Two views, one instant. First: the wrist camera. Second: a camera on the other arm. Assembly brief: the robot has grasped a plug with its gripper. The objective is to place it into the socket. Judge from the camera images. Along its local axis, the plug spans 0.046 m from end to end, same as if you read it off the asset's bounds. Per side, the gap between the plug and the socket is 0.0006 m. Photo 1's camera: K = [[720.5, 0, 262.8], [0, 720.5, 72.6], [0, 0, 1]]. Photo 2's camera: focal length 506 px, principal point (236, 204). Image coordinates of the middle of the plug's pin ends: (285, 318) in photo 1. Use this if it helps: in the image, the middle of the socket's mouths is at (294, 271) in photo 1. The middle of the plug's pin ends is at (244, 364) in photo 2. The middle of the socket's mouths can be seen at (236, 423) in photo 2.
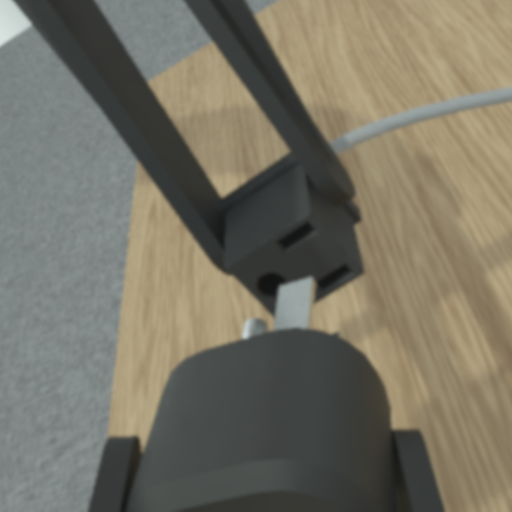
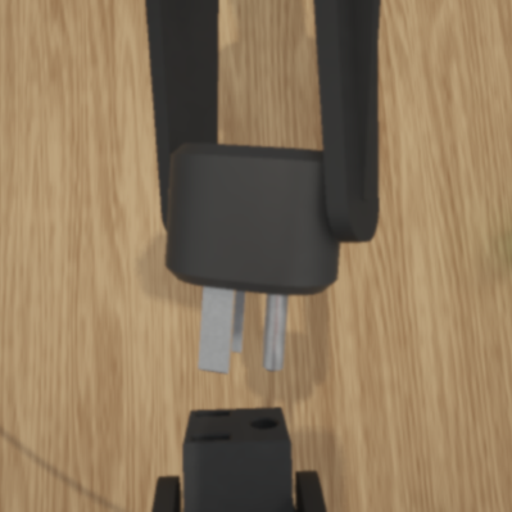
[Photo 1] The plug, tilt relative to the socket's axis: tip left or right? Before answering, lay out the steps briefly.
Tip at (285, 318)
30 mm back along its center line: (267, 458)
If it were straight, that would be at (295, 462)
The difference has a component of 27.2 px left
At about 6.87 px/mm, that's 27.2 / 6.87 = 4.0 mm
Its back end leans asin(4.0 / 30) = 8° that way, so its tip points right
So: Right
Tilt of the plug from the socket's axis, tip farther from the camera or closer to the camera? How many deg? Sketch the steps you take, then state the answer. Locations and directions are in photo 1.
Tip at (285, 318)
30 mm back along its center line: (267, 458)
If it were straight, that would be at (295, 462)
The difference has a component of 4.2 px closer to the camera
At about 4.89 px/mm, that's 4.2 / 4.89 = 0.9 mm
Its back end leans asin(0.9 / 30) = 2° that way, so its tip points farther from the camera
So: Farther, 2°
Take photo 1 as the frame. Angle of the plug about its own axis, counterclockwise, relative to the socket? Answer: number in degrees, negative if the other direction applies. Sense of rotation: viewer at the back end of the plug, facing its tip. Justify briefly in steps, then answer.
Across its tip, its midline runs from (246, 329) to (327, 306)
Matched to the socket, that would run from (251, 336) to (322, 298)
So it's rolled about 13° clockwise
So: -13
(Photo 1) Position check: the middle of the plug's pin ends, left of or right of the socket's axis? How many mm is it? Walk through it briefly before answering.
Tip at (285, 318), socket at (294, 271)
Gap along the axis ≈ 12.8 mm
Pushed straight in, it lands at (283, 273)
Its miss has a component of 12.0 px left
Scale that way ≈ 5.0 px/mm
Offset = 12.0 / 5.0 = 2.4 mm
So: Left, 2.4 mm
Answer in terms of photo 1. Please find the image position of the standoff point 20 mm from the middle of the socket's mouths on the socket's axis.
(301, 344)
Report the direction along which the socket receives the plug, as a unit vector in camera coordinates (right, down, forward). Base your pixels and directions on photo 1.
[-0.02, -0.39, 0.92]
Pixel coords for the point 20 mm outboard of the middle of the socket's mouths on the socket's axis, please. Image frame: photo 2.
(233, 329)
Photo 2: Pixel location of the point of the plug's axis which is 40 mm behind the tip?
(257, 176)
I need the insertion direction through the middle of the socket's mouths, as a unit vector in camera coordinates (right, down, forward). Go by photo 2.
[0.03, 1.00, -0.04]
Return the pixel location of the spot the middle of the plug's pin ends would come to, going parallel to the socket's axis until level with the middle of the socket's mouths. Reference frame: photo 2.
(246, 425)
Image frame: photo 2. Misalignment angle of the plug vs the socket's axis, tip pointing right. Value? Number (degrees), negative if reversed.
-5
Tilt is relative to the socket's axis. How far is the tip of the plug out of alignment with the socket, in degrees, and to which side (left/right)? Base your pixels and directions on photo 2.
5 degrees, left
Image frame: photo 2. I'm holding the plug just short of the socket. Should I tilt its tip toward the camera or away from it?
Toward the camera.
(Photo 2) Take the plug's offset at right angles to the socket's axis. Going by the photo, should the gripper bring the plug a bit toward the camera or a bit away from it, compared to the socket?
A bit away from the camera, 1.0 mm.
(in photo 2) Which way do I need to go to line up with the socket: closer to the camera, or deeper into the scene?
Deeper into the scene.
